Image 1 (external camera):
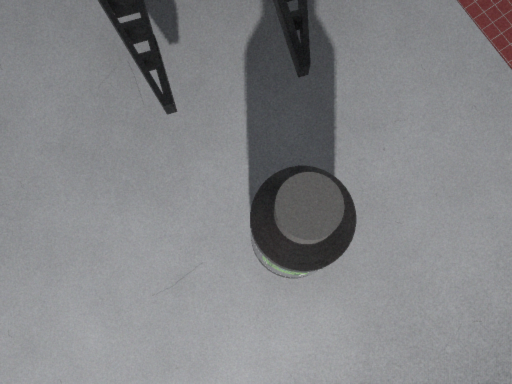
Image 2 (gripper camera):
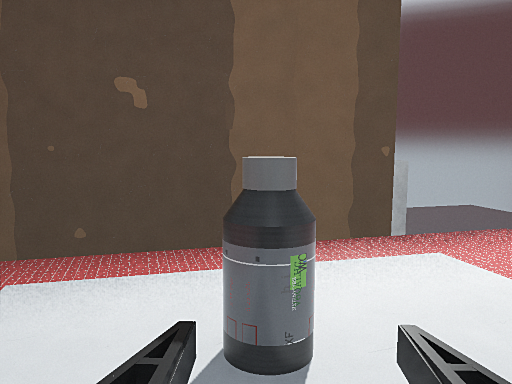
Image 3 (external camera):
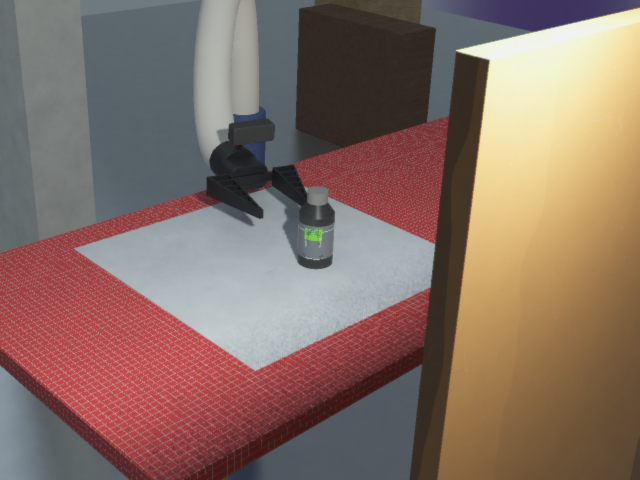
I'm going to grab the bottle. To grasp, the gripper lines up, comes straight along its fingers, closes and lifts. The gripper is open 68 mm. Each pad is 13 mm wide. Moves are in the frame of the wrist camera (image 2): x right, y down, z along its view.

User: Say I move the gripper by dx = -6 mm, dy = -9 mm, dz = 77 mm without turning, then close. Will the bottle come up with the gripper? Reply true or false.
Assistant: true
